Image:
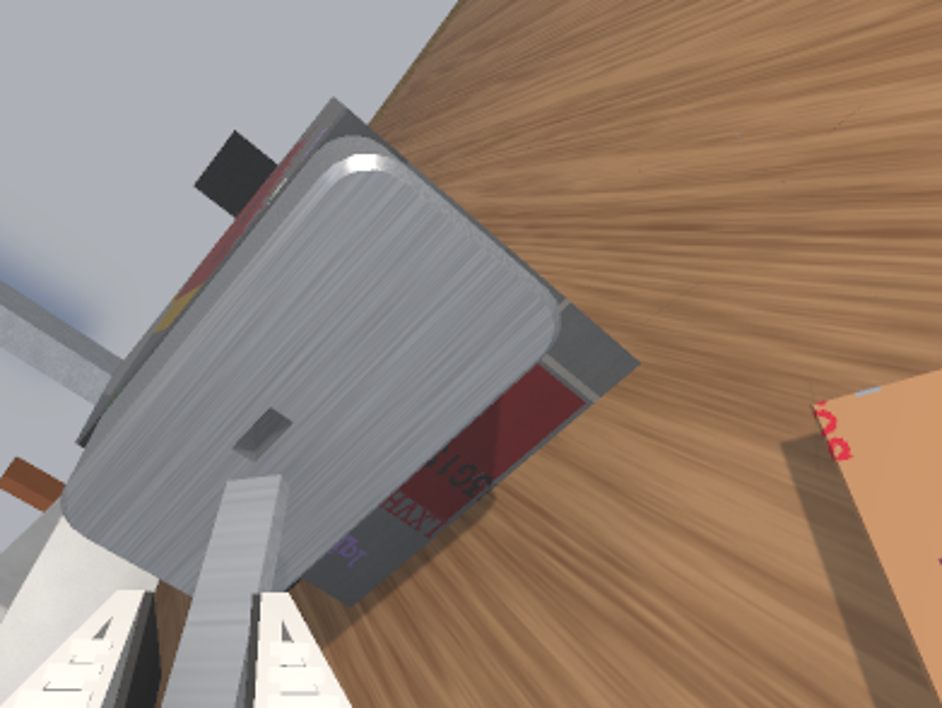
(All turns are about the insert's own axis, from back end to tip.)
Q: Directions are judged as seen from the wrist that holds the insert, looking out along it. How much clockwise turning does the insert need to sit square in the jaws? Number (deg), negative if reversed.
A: 22
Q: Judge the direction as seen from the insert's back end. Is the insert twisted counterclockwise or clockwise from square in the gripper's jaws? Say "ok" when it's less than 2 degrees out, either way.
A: counterclockwise
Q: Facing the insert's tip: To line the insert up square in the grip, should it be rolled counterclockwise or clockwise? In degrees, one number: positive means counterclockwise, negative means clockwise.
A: 22
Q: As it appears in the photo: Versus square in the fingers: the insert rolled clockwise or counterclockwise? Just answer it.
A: counterclockwise
